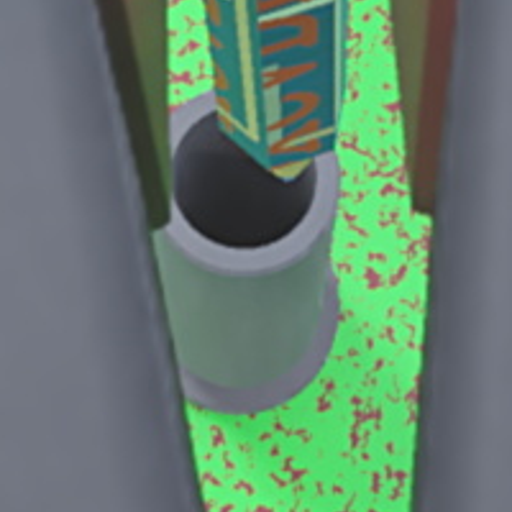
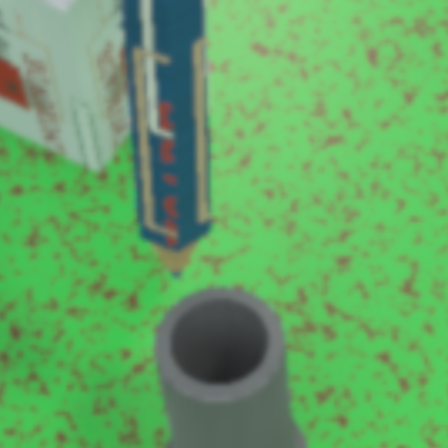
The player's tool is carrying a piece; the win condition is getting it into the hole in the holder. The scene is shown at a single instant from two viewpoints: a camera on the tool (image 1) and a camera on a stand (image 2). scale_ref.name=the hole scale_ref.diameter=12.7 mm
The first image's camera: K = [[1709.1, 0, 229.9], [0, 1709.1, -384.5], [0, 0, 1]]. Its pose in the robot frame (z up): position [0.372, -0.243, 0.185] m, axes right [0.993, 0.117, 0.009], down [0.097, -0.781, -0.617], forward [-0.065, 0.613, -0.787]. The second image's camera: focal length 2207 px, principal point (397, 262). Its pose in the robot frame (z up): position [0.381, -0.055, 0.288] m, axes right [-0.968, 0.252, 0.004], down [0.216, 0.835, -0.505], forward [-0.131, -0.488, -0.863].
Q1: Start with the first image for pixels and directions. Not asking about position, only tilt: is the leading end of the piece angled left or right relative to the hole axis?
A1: Right

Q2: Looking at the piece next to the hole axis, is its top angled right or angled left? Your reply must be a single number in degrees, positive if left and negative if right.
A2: 3

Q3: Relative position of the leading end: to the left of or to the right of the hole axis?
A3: Right

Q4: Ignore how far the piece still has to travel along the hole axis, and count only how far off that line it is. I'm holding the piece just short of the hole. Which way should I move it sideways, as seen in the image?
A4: Left.

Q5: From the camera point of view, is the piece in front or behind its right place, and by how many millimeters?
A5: In front, 4.1 mm

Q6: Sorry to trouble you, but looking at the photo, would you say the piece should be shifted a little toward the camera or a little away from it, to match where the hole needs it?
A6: away

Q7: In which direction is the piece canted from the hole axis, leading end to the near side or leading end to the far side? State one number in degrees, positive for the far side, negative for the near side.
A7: 0

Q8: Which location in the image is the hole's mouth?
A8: (243, 175)

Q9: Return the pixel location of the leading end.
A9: (287, 174)

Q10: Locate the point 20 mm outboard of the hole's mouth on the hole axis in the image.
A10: (247, 82)

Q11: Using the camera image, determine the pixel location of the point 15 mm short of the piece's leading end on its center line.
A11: (283, 98)

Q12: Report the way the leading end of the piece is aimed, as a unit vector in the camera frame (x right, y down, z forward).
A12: [0.05, 0.62, 0.78]

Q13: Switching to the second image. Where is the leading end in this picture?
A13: (176, 275)

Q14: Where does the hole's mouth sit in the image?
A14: (219, 341)

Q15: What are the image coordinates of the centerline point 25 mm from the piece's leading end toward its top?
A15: (171, 164)

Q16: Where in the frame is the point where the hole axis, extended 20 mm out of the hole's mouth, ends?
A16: (208, 263)

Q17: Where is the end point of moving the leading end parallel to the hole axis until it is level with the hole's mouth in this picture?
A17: (184, 322)

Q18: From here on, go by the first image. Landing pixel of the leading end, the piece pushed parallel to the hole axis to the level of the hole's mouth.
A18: (282, 225)

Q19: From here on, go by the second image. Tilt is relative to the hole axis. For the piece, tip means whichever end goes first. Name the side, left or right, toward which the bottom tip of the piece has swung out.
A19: left

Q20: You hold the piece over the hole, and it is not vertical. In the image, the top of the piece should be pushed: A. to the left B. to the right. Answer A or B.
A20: A
